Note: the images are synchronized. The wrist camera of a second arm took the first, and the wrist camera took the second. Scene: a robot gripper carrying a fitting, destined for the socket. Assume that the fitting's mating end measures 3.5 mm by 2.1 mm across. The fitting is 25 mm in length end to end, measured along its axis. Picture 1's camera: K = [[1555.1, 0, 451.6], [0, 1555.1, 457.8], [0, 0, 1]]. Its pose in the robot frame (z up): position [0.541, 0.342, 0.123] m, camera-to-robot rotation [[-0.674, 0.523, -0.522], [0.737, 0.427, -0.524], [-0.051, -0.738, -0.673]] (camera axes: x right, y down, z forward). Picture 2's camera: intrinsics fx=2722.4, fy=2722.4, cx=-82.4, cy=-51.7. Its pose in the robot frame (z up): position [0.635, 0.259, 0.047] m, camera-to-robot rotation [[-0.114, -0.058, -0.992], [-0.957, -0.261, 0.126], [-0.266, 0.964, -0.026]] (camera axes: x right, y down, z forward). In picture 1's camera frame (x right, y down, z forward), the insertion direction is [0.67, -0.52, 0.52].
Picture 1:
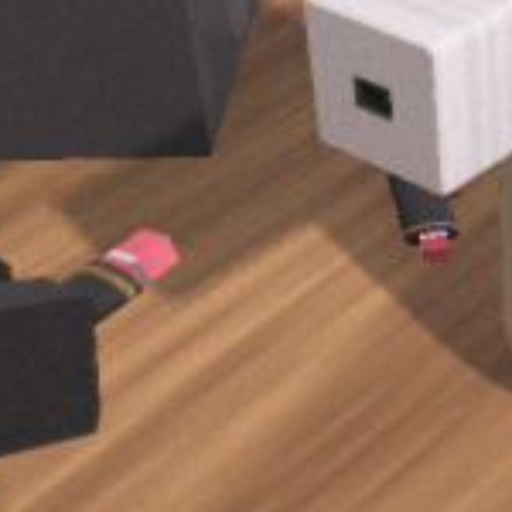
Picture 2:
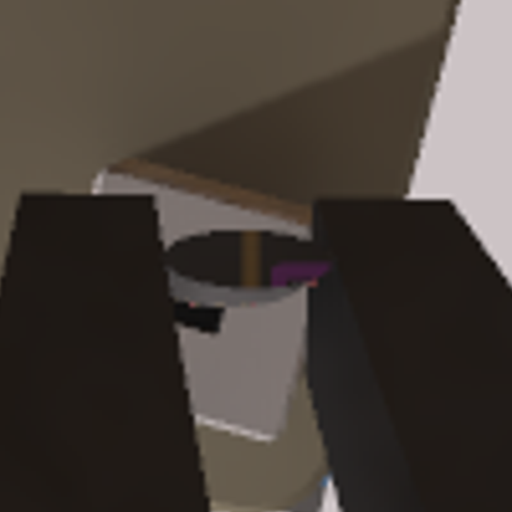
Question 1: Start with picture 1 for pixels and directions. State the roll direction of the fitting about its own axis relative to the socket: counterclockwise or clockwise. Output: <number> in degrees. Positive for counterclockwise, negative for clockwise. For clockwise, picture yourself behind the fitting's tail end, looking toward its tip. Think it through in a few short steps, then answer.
Across its tip, its midline runs from [155, 232] to [167, 255]
Matched to the socket, that would run from [157, 233] to [165, 255]
So it's rolled about 14° counterclockwise
Final answer: 14
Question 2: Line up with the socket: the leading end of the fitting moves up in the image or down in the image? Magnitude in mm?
up, 1.6 mm
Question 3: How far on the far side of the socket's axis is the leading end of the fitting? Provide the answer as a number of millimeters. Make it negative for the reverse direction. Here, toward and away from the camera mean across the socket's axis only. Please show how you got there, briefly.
Tip at [161, 244], socket at [372, 98]
Gap along the axis ≈ 22.1 mm
Pushed straight in, it lands at [364, 125]
Its miss has a component of 20.5 px away from the camera
Scale that way ≈ 7.09 px/mm
Offset = 20.5 / 7.09 = 2.9 mm
Final answer: 2.9
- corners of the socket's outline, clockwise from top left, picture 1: [354, 76], [389, 91], [391, 120], [357, 105]
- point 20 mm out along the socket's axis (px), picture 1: [186, 205]
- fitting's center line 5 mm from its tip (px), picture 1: [111, 280]
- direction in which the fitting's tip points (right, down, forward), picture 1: [0.68, -0.60, 0.43]
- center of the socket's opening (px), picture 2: [189, 303]
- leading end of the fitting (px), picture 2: [222, 285]
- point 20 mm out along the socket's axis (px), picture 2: [184, 329]
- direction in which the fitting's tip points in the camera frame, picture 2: [0.06, 0.17, 0.98]
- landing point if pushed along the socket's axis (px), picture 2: [223, 262]
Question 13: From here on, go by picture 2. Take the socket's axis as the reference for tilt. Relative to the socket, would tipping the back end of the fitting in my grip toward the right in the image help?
No
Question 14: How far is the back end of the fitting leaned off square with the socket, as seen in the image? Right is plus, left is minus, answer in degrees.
3°
